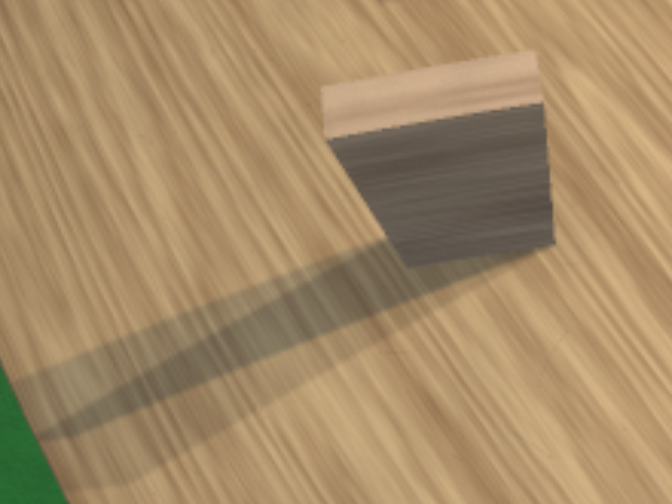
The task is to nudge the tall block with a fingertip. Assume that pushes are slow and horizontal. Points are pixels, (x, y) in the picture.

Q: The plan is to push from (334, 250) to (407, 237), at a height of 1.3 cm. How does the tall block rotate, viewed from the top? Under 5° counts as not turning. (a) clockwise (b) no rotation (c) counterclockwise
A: b

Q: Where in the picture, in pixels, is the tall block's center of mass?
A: (458, 178)
